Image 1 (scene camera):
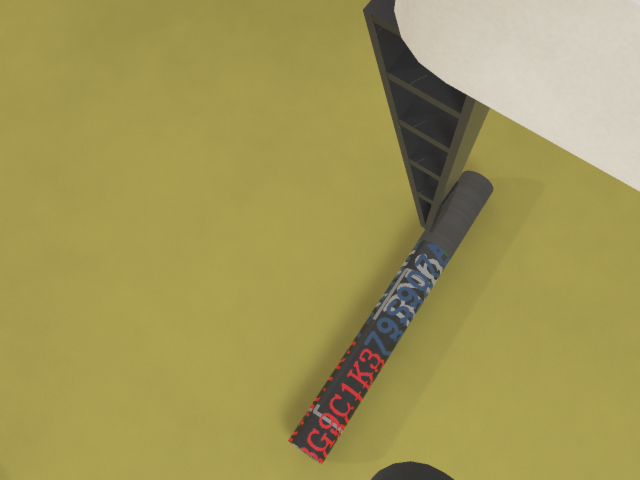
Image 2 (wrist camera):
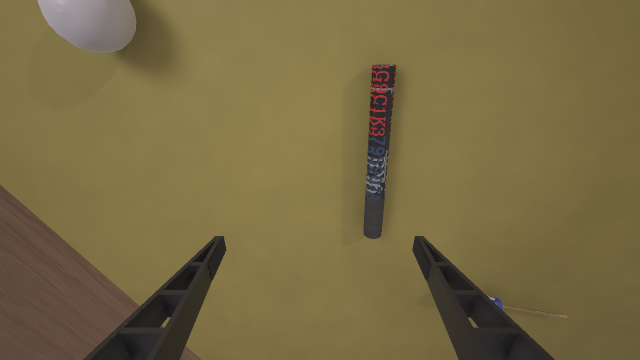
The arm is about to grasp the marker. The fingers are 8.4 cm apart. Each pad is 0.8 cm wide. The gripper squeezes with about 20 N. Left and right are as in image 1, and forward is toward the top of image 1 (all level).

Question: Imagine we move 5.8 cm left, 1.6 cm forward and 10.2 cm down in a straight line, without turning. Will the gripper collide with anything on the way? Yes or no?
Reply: No
